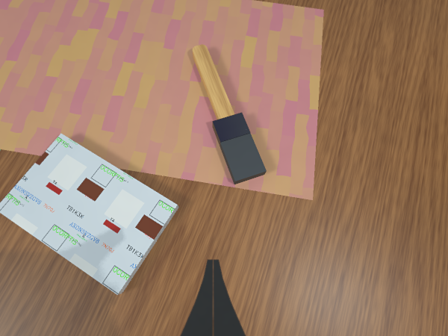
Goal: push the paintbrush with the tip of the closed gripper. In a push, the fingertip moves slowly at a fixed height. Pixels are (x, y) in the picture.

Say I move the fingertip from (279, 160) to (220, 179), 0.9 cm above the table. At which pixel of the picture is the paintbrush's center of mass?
(225, 117)

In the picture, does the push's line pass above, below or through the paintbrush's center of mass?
Below it

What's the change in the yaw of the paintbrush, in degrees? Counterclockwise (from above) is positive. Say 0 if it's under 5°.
-27
